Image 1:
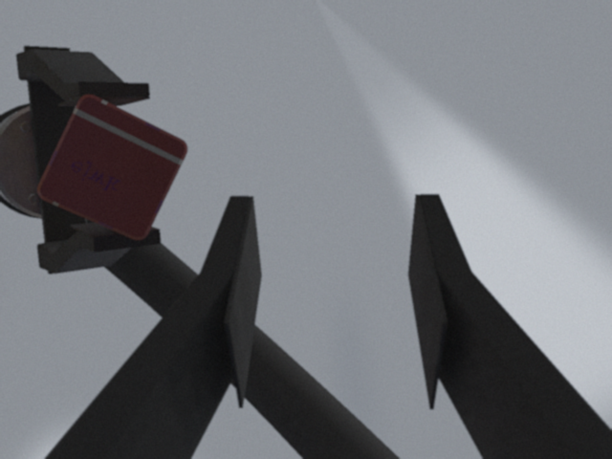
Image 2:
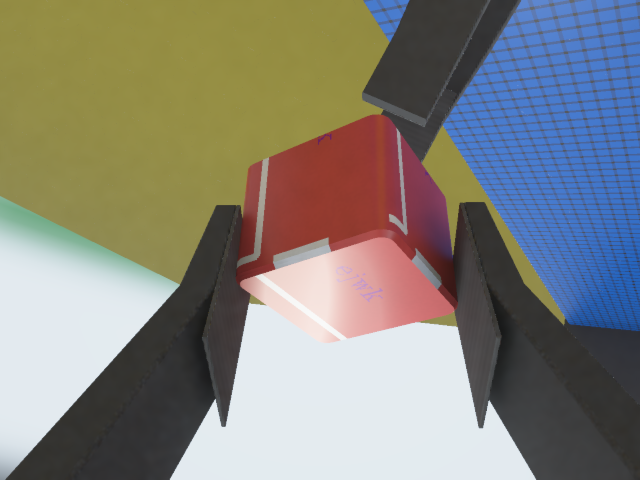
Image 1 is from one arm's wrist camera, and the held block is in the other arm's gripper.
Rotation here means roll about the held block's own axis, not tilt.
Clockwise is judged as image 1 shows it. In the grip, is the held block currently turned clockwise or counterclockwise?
Clockwise

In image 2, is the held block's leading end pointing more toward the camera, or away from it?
Away

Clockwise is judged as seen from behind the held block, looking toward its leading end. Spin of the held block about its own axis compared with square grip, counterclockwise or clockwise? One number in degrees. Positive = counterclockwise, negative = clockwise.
29.1

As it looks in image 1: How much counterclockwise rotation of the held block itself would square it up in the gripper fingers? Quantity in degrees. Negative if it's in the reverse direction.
29.1

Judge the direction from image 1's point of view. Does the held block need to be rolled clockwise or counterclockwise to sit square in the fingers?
Counterclockwise
